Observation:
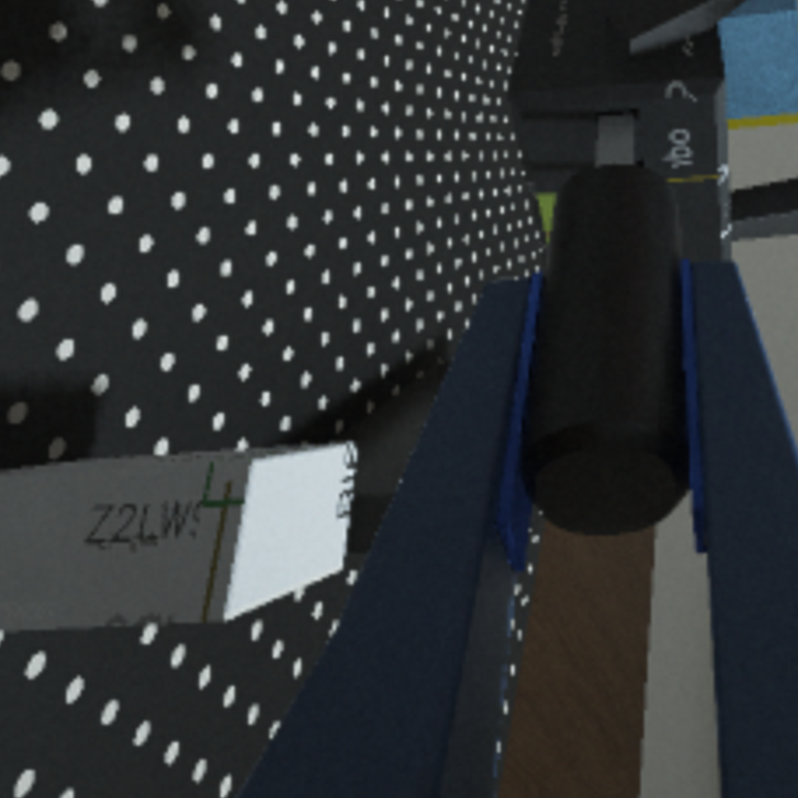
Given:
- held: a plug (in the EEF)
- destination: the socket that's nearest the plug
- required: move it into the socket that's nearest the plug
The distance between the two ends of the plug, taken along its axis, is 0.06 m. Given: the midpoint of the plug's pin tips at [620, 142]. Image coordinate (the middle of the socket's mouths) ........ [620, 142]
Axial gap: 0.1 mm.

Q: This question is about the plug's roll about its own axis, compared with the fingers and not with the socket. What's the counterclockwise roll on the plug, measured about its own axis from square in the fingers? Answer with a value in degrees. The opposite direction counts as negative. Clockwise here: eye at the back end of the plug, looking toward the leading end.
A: 0
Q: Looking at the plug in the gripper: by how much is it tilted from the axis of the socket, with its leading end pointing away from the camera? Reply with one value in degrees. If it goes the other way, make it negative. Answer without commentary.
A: 0
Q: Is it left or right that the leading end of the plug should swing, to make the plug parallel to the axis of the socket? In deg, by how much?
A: 0°
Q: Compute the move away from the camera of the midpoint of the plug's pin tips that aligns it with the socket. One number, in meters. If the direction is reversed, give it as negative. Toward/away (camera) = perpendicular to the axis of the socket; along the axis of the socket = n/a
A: 0.000
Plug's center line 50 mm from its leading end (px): [610, 411]
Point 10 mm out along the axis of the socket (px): [619, 182]
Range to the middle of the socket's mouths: 14.9 cm
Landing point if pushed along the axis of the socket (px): [620, 142]
